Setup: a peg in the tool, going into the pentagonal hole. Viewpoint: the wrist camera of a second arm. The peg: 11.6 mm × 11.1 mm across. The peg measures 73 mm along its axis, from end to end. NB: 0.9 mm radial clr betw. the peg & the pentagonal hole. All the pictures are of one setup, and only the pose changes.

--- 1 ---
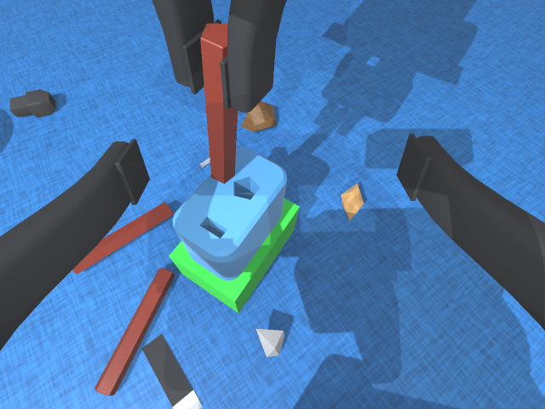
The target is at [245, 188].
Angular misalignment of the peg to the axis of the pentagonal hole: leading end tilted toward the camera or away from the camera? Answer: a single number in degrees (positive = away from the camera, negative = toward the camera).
3
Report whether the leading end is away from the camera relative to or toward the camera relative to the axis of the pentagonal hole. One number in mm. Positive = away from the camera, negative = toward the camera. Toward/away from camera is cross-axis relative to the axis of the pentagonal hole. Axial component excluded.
9.5

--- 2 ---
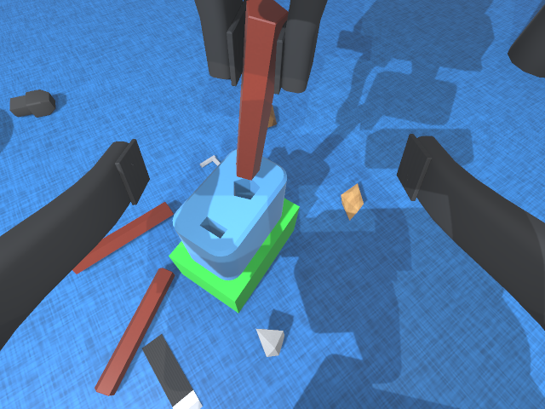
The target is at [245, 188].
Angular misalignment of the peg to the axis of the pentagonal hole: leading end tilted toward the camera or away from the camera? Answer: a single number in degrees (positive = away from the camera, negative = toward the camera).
2
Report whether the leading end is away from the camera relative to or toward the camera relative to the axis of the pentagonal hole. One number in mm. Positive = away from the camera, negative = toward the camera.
3.9

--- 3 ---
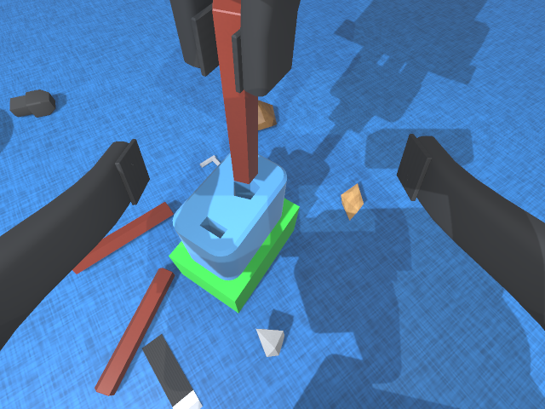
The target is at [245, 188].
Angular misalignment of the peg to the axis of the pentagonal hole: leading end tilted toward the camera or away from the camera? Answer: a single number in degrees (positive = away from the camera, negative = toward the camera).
0
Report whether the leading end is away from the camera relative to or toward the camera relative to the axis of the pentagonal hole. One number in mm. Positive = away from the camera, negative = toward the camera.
0.0

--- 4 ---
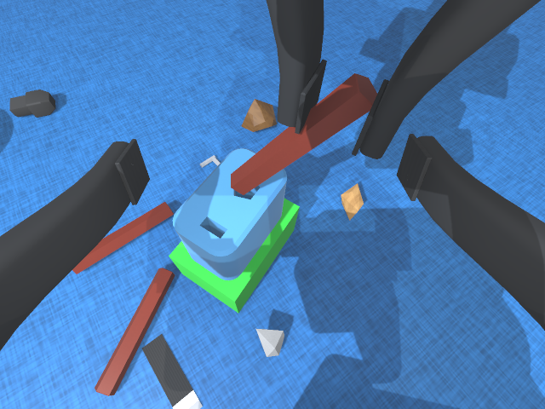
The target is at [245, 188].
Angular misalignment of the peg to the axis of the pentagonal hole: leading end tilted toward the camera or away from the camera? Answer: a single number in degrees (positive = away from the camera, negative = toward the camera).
10
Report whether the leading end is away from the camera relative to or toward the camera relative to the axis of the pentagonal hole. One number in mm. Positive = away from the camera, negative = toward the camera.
-0.6

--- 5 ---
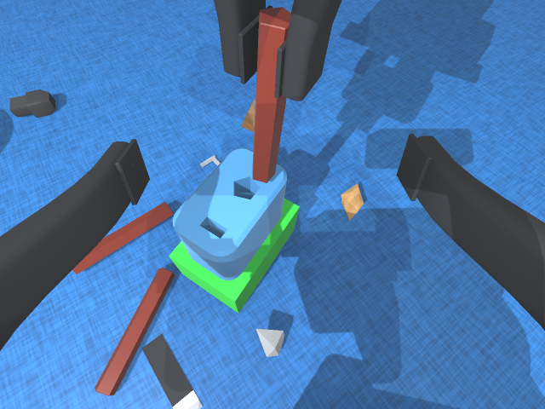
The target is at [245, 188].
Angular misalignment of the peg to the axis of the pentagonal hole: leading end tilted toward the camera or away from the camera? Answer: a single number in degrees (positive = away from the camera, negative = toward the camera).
-1
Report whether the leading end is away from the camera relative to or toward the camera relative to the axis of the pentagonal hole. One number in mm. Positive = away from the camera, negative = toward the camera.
5.2

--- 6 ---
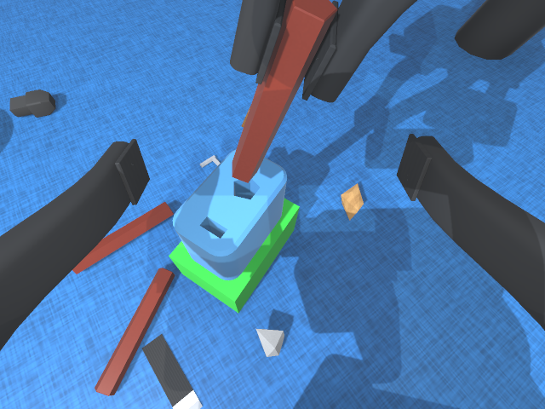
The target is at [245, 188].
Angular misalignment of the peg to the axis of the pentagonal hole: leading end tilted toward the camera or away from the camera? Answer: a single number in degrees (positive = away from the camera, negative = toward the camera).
5
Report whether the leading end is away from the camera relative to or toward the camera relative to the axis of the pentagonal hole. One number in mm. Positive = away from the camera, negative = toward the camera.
-3.6

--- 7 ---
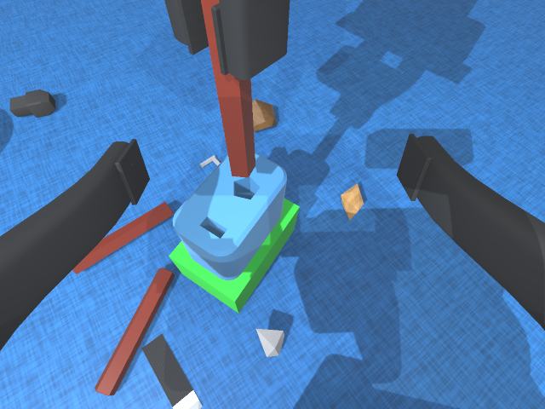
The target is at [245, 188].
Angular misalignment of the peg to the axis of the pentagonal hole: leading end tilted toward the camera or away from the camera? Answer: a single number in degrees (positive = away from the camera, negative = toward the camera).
-1
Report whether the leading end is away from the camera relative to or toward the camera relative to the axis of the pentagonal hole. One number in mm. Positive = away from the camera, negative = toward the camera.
-1.2

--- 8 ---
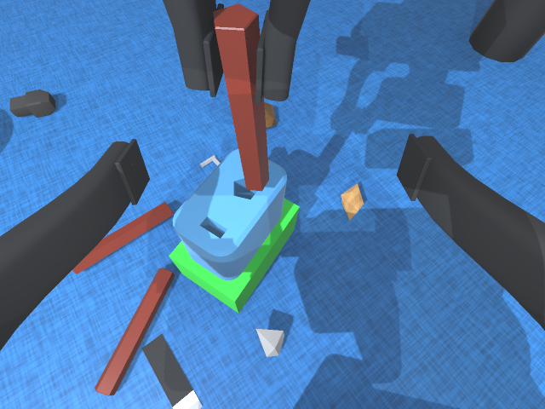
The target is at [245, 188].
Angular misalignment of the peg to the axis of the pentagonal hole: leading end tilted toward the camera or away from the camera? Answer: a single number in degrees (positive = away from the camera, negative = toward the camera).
0
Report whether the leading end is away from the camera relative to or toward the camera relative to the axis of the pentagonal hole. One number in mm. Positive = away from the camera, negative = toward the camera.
-3.3
